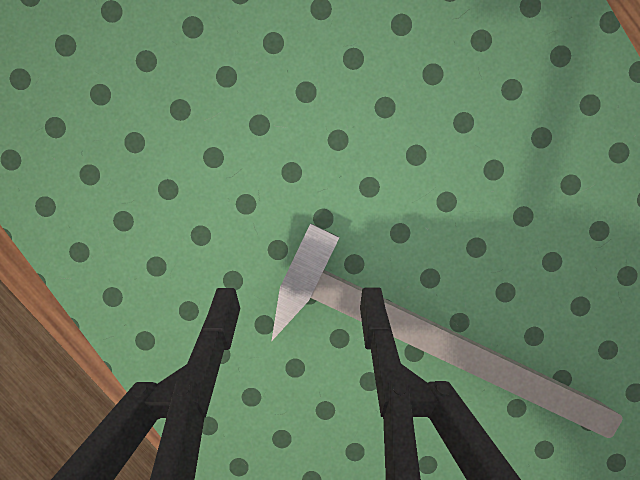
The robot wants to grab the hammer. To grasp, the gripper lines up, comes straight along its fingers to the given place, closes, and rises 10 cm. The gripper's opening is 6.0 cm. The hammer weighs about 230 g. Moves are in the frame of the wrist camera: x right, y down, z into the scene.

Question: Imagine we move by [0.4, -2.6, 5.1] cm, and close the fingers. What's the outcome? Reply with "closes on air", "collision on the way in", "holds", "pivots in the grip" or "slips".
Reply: holds
